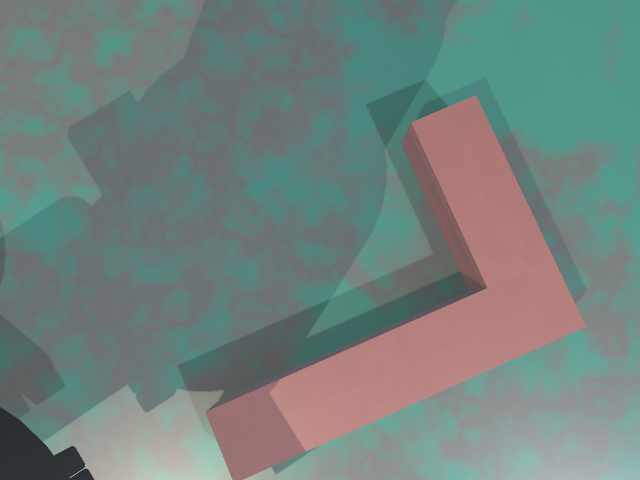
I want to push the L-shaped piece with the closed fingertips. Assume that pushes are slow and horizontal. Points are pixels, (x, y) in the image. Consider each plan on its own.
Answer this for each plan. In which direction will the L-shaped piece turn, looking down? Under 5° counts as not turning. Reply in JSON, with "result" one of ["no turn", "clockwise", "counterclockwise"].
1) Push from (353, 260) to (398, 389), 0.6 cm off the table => {"result": "counterclockwise"}
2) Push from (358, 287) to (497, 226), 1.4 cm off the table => {"result": "clockwise"}
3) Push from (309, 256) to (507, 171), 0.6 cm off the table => {"result": "clockwise"}
